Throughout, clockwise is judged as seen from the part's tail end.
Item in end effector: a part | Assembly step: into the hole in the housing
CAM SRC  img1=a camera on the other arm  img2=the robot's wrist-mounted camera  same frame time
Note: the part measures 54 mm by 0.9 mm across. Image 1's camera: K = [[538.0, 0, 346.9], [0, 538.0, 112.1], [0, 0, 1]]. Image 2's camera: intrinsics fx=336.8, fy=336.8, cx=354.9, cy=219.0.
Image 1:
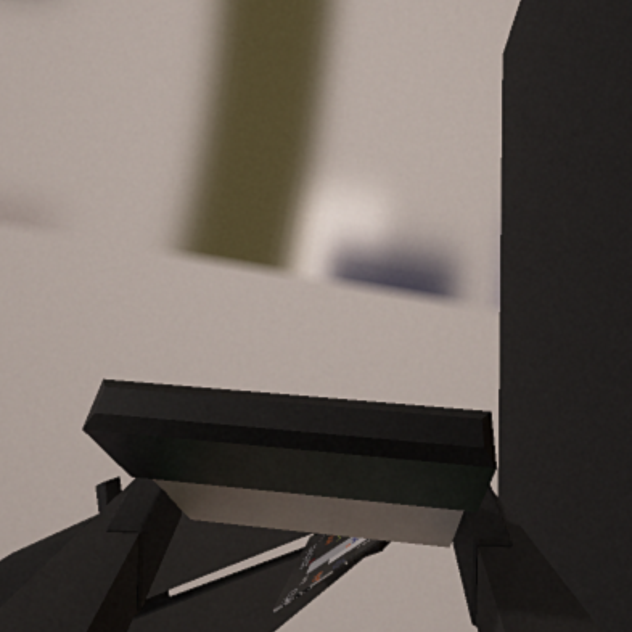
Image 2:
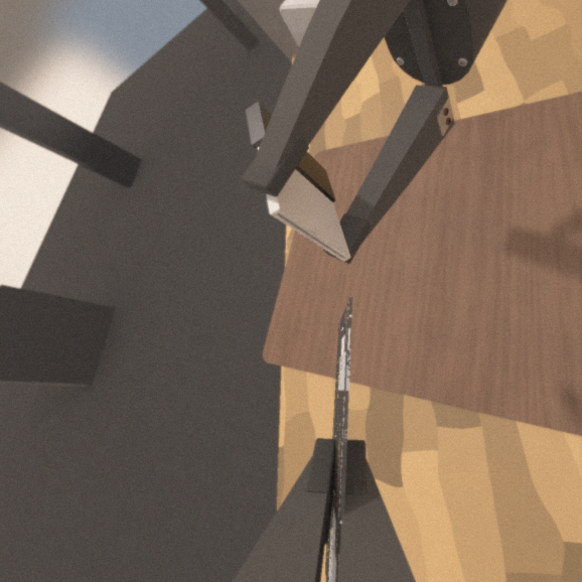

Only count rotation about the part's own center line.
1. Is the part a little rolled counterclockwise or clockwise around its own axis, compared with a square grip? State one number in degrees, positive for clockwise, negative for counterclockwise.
6.9
